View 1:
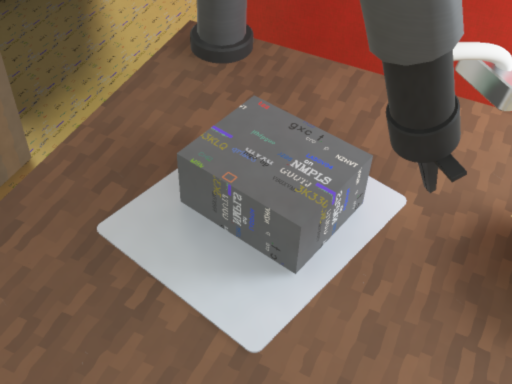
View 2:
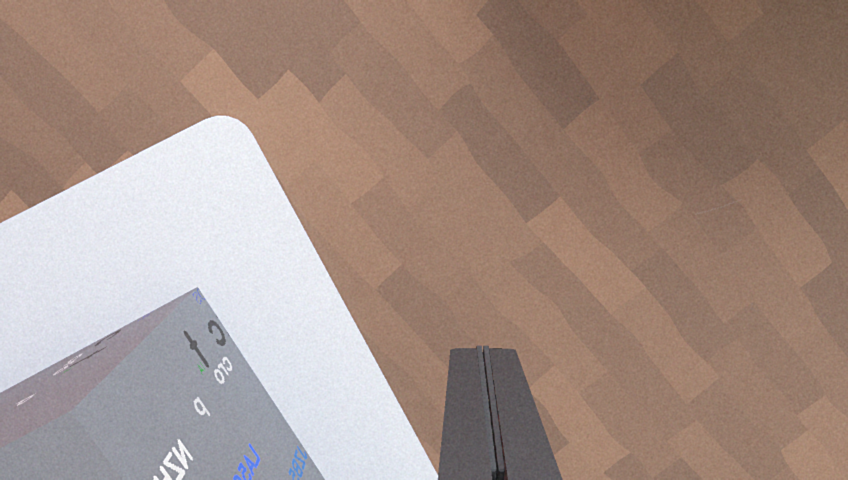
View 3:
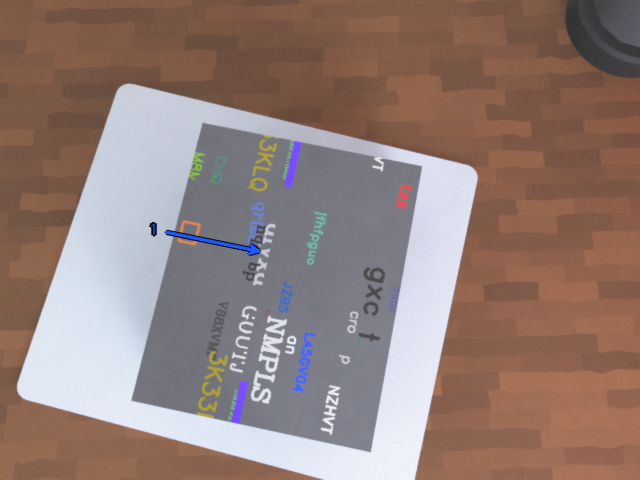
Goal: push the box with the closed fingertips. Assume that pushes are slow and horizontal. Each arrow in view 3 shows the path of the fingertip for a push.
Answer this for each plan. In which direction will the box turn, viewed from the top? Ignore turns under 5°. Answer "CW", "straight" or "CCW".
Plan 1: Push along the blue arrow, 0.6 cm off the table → CW
